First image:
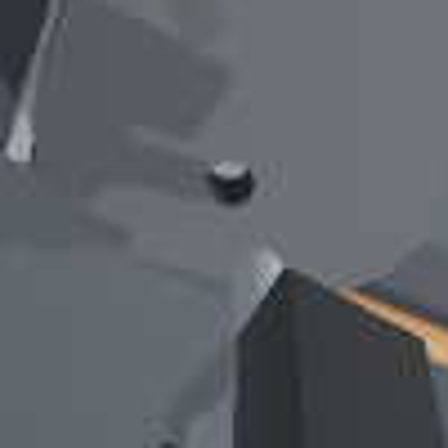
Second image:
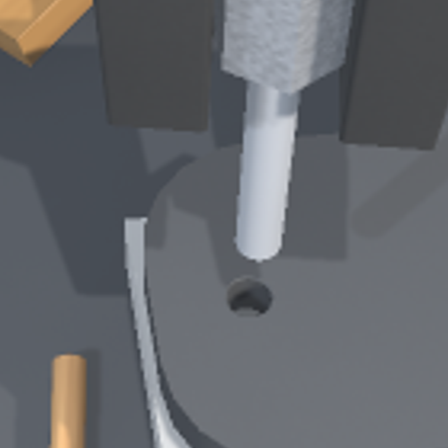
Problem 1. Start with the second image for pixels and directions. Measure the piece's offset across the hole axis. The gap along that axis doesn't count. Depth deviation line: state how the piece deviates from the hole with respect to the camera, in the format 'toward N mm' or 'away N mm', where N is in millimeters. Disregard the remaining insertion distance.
toward 3.3 mm
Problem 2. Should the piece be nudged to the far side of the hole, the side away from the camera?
Yes
